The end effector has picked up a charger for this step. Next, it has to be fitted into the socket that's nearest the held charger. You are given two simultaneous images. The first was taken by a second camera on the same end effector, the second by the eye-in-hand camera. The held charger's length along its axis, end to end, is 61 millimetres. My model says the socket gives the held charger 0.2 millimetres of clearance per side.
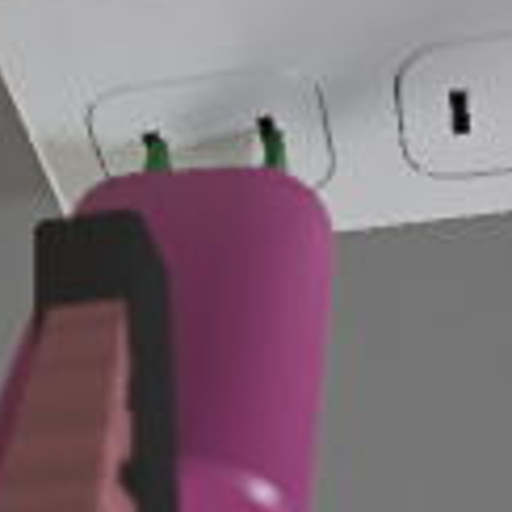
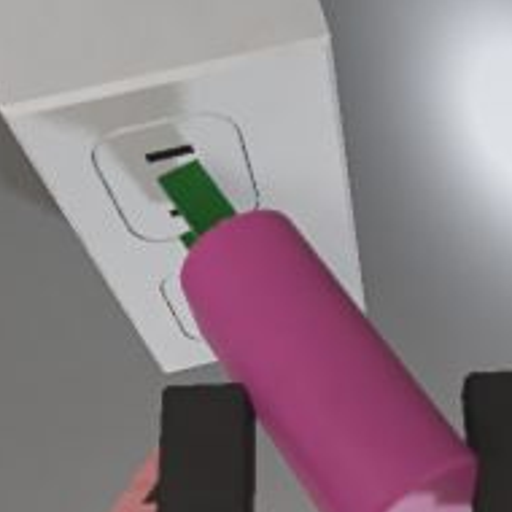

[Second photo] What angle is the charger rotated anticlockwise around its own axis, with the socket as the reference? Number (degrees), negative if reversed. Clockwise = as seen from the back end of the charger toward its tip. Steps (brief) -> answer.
Across its tip, its midline runs from (167, 209) to (206, 190)
Matched to the socket, that would run from (168, 210) to (206, 190)
So it's rolled about 2° clockwise
Answer: -2

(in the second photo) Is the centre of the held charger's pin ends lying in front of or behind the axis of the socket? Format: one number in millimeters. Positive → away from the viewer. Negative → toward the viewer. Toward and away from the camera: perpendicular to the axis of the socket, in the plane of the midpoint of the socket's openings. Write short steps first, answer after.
The second photo: tip at (187, 200), socket at (181, 182)
The first photo: tip at (221, 159), socket at (212, 145)
Let g be the gap along the axis, d the offset away from the second photo's camera, and s the offset to the right in the second photo
s ≈ 0.3 mm
In the second photo it looks 2.6 mm out along the axis: 0.76 g + 0.65 d = 2.6
In the first photo it looks 1.0 mm across the axis (right is positive): 0.99 d - 0.11 s = 1.0
Solving: g = 2.5 mm, d = 1.0 mm
Answer: 1.0

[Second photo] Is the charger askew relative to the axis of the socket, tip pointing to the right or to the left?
Left

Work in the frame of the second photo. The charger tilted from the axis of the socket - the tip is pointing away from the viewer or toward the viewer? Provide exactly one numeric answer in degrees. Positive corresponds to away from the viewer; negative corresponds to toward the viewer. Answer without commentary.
5
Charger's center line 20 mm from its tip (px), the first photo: (197, 259)
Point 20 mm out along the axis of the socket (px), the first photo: (209, 289)
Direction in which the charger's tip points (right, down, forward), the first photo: [0.11, -0.61, 0.78]
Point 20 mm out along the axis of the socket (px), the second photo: (204, 295)
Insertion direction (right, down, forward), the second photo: [-0.26, -0.88, 0.40]
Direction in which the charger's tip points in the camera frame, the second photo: [-0.56, -0.73, 0.39]
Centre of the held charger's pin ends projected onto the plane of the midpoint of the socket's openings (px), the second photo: (184, 187)
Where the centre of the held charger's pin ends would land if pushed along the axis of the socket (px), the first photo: (222, 143)

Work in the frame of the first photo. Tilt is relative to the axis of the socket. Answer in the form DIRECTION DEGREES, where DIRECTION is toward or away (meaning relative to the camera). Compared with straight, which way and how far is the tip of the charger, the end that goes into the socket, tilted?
away 18

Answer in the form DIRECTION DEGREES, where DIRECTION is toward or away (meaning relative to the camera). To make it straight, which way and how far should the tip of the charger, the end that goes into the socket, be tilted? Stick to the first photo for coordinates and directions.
toward 18
